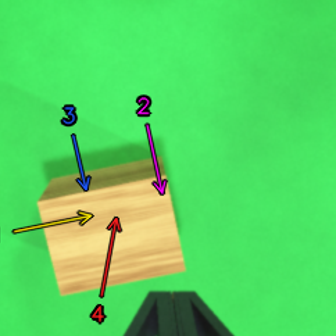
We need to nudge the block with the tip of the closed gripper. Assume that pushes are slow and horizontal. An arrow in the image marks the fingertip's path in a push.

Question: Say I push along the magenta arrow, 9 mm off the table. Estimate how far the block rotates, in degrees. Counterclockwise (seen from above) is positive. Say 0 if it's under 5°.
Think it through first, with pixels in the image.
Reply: The push goes from (147, 125) to (162, 192).
In the image, it goes mostly down.
The center of mass is at (114, 221). Projected to the push's height, it's at (115, 213).
The push's line passes right of the center of mass.
Pushing down, right of the center of mass, turns it clockwise.
Answer: -25
